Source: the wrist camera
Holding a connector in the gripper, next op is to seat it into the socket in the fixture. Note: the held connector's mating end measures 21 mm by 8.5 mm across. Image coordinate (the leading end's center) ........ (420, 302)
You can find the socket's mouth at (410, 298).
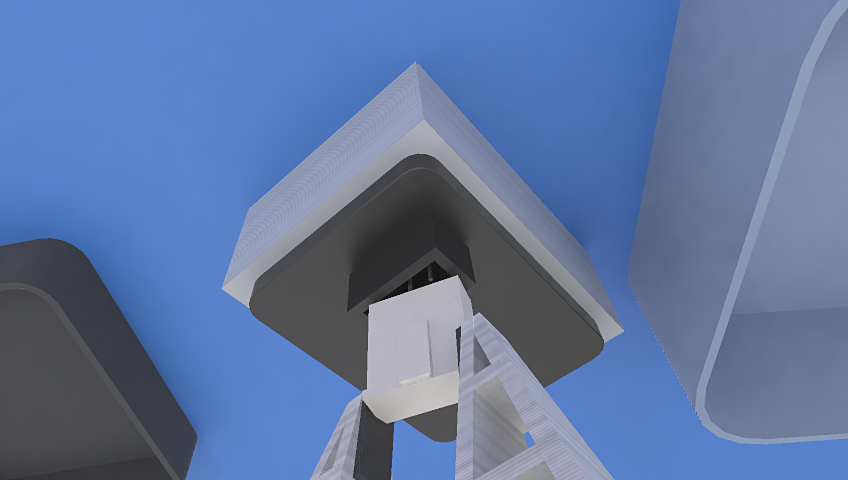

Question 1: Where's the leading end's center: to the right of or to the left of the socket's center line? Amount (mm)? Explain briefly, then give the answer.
Leading end at (420, 302), socket at (410, 298)
Gap along the axis ≈ 1.0 mm
Pushed straight in, it lands at (419, 299)
Its miss has a component of 8.9 px right
Scale that way ≈ 4.48 px/mm
Offset = 8.9 / 4.48 = 2.0 mm
Answer: 2.0 mm right

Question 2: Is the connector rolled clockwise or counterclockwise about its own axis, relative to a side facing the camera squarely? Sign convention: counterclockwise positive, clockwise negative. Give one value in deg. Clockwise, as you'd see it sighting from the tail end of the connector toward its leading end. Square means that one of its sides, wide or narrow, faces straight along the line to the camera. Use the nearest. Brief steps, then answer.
Across its leading end, its midline runs from (377, 316) to (464, 287)
Square to the camera, that would run from (372, 305) to (467, 298)
So it's rolled about 20° counterclockwise
Answer: 20

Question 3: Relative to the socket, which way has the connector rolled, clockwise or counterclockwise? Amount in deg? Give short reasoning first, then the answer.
Across its leading end, its midline runs from (377, 316) to (464, 287)
Matched to the socket, that would run from (385, 325) to (456, 277)
So it's rolled about 19° clockwise
Answer: 19 deg clockwise

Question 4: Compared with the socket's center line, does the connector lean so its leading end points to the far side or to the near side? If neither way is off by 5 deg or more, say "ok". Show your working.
If it were straight, the connector would be seen about 41° from end-on
It's seen about 44° from end-on
Its tail end leans 44 - 41 = 3° to the far side, so its leading end points to the near side
Answer: ok

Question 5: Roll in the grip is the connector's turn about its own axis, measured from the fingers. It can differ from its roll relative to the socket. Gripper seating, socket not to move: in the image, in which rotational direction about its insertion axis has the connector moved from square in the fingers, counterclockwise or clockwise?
Clockwise

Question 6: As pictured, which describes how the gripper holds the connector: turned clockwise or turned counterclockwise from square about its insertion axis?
It's held turned clockwise from square.
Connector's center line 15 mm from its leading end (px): (423, 353)
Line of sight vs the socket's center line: 40 deg
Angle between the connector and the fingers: 10 deg
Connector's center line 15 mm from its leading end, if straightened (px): (423, 350)
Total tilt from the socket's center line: 3 deg
